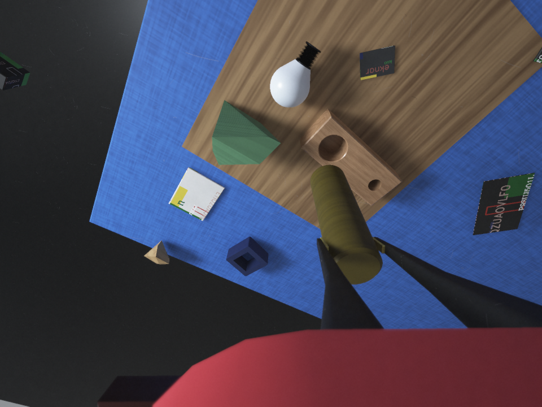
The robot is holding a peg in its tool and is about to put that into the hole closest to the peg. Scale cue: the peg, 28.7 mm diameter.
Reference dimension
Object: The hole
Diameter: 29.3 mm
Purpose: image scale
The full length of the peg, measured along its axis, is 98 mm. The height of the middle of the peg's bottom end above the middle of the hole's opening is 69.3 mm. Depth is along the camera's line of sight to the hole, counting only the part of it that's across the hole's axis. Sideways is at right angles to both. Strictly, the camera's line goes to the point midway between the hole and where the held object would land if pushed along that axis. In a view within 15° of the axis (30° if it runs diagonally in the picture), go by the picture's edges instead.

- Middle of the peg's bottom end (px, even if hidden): [327, 179]
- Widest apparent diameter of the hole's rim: 29 px
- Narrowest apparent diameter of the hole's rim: 25 px
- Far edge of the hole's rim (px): [336, 160]
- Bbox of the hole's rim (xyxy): [318, 135, 347, 161]
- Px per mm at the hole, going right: 1.0
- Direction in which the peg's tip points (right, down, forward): [0.01, -0.57, 0.82]
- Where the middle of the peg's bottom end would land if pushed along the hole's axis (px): [318, 147]
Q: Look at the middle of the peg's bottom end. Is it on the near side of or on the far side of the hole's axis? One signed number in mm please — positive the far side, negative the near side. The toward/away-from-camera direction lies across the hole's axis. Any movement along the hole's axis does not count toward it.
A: -7
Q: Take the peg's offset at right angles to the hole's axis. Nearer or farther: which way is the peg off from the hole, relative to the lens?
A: Nearer
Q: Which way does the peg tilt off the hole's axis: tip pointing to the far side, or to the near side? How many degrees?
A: Near side, 1°
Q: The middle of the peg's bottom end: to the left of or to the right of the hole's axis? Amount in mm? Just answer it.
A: Left, 13 mm
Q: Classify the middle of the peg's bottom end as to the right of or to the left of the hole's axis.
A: Left
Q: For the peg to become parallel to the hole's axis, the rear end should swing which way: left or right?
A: Left
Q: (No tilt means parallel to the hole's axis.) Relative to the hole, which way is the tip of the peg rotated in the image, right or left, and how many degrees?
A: Left, 2 degrees
